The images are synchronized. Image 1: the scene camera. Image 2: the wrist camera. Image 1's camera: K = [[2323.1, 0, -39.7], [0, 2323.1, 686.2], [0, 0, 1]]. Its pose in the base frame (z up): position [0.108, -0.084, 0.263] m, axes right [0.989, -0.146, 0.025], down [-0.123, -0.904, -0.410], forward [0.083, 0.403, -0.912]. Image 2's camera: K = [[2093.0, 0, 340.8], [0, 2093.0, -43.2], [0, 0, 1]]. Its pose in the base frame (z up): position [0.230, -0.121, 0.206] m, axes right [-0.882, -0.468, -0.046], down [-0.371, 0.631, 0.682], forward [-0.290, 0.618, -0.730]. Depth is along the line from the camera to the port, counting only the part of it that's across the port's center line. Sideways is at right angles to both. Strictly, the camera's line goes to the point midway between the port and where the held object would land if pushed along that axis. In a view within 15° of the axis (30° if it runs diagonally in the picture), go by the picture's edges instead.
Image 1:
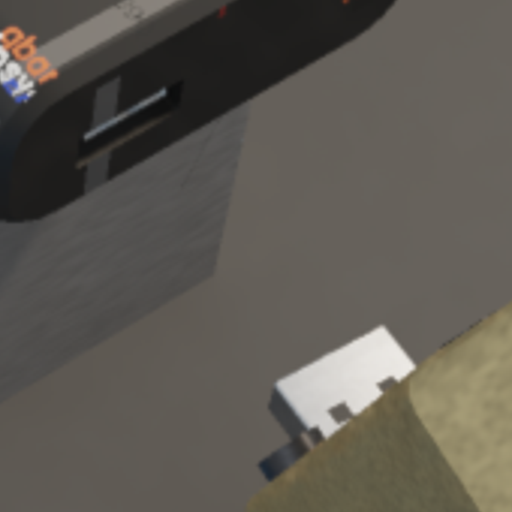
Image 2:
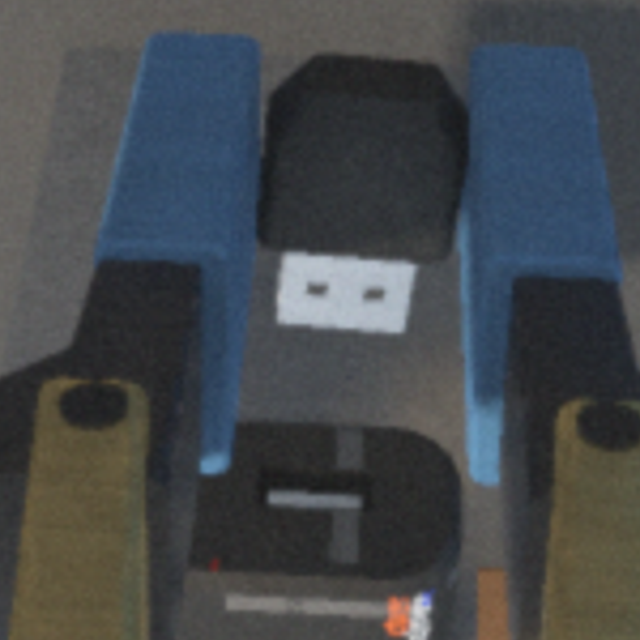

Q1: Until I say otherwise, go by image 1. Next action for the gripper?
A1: Tilt the gripped USB connector's back end 3.6° right and 2.1° to the far side, pivoting on its tip. Shift the gripped USB connector 1.4 mm right and 2.0 mm to the far side. Then push it straight in.
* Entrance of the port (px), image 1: (129, 124)
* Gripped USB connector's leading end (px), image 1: (324, 366)
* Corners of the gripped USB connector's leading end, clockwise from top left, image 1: (273, 381), (383, 323), (374, 350), (266, 408)
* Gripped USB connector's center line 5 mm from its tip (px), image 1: (356, 407)
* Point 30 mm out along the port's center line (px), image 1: (327, 345)
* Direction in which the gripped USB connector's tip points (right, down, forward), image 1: [-0.52, -0.78, 0.34]
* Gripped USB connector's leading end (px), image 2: (340, 309)
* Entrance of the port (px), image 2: (315, 488)
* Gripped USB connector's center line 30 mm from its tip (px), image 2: (373, 93)
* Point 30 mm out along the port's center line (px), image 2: (318, 312)
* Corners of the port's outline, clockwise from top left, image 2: (258, 465), (374, 471), (373, 511), (254, 505)
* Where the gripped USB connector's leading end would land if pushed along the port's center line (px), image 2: (335, 498)
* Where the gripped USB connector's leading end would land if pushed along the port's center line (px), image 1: (112, 127)
